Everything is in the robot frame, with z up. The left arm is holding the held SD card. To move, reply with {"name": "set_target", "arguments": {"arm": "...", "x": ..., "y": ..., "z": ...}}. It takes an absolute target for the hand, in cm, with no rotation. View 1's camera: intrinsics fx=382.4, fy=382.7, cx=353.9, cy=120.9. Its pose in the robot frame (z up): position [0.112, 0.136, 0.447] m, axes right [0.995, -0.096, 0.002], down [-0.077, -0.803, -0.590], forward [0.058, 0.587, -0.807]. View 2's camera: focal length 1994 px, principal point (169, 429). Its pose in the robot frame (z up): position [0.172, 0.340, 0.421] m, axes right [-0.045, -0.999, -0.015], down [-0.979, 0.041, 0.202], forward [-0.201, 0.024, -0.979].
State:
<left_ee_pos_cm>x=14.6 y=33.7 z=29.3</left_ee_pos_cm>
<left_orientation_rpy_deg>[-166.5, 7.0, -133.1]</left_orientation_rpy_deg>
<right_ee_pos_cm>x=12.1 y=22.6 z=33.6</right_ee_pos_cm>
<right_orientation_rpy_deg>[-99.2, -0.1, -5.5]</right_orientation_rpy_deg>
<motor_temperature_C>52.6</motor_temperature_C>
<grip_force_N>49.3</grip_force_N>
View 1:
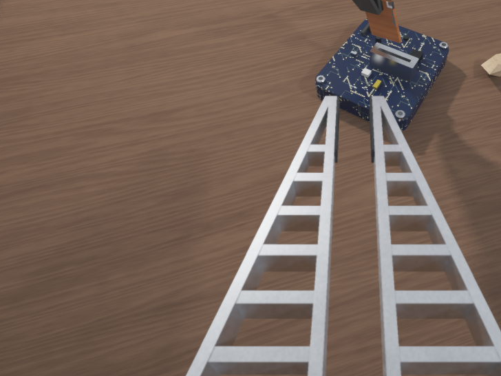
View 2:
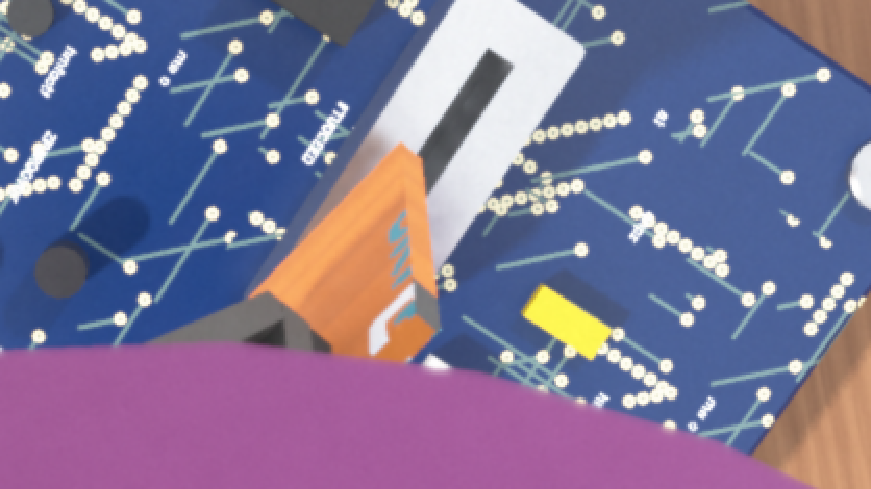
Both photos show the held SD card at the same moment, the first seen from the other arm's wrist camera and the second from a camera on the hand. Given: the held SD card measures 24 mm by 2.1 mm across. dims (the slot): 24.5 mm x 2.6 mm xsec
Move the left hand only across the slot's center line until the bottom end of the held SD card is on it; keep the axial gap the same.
{"name": "set_target", "arguments": {"arm": "left", "x": 15.1, "y": 32.8, "z": 29.3}}
